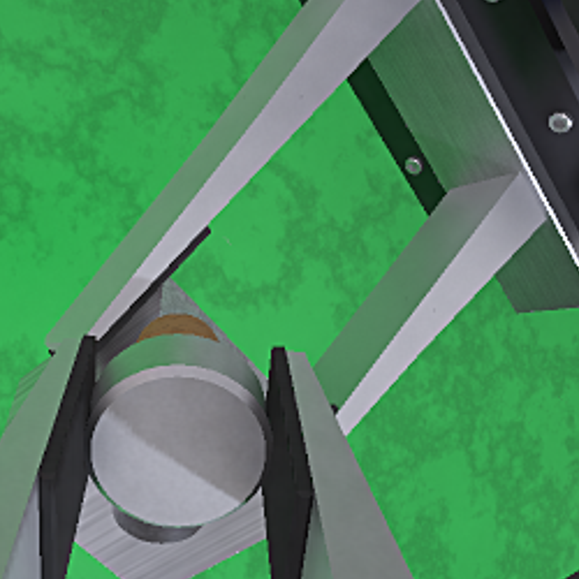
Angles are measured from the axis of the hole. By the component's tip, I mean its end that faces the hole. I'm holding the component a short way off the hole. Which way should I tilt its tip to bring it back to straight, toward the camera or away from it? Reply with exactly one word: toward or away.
toward

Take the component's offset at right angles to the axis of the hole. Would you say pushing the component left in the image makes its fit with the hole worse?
No

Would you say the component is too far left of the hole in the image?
No

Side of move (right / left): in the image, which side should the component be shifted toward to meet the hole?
Left

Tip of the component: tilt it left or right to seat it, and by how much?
Right by 2°

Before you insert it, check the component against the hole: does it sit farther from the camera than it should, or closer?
Closer

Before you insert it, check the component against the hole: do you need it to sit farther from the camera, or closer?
Farther
